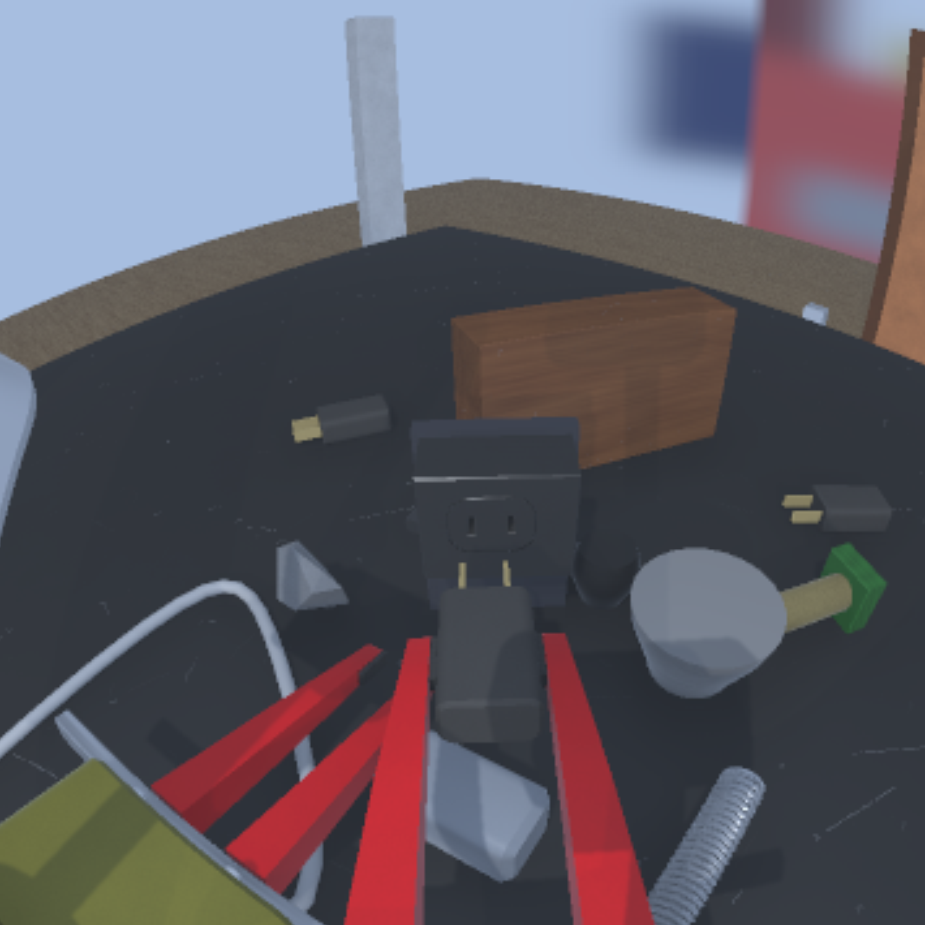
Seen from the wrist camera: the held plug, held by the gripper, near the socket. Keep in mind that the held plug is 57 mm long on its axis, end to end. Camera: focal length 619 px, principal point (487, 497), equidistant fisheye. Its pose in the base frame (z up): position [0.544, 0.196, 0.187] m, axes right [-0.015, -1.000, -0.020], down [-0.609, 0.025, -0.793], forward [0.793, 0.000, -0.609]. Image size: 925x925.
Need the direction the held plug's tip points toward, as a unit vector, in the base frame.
[0.99, 0.01, -0.11]
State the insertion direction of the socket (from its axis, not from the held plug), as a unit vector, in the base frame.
[1.00, 0.00, 0.00]
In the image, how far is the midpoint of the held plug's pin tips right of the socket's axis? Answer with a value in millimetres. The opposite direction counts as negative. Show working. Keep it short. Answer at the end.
Tip at (484, 570), socket at (491, 525)
Gap along the axis ≈ 16.3 mm
Pushed straight in, it lands at (483, 533)
Its miss has a component of 8.2 px left
Scale that way ≈ 3.2 px/mm
Offset = 8.2 / 3.2 = 2.6 mm
Answer: -2.6
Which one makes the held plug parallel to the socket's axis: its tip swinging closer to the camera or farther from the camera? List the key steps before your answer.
If it were straight, the held plug would be seen about 44° from end-on
It's seen about 38° from end-on
Its rear end leans 44 - 38 = 6° closer to the camera, so its tip points farther from the camera
Answer: Closer
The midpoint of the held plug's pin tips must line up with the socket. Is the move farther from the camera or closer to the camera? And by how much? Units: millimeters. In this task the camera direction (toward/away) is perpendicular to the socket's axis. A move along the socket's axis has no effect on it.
Closer, 3.3 mm
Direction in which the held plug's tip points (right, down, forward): [-0.03, -0.52, 0.85]
